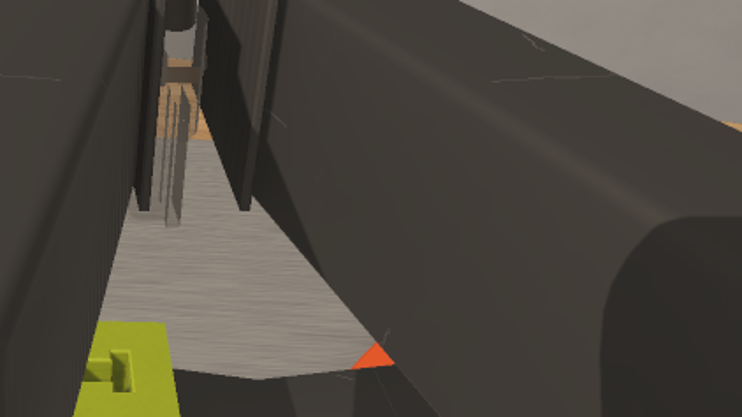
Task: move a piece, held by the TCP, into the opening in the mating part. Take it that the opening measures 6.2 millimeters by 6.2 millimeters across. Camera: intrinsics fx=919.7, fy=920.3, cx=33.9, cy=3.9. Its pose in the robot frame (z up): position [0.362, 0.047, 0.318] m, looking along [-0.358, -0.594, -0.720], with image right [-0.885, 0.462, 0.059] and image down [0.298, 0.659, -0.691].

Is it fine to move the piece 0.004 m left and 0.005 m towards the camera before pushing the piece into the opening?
Not yet. Swing the piece's back end 4° towards the camera, pivoting on its leading end. Turn it 2° clockwise, as seen from its back end. Then make that move, and push it straight in.
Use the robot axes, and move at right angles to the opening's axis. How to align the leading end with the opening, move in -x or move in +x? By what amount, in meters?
+x, 0.006 m
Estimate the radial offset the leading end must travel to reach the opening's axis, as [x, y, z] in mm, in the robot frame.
[6.3, 1.6, 1.6]
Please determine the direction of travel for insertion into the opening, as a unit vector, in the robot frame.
[0.15, 0.35, -0.93]
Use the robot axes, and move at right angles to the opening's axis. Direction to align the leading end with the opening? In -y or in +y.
+y
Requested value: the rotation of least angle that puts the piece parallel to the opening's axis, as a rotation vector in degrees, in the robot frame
[-3, 2, 0]
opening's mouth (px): [105, 369]
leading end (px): [151, 214]
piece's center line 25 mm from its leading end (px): [167, 13]
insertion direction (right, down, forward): [-0.02, 0.91, 0.41]
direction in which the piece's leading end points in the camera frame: [-0.02, 0.94, 0.35]
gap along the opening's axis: 0.019 m
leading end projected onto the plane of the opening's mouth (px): [140, 341]
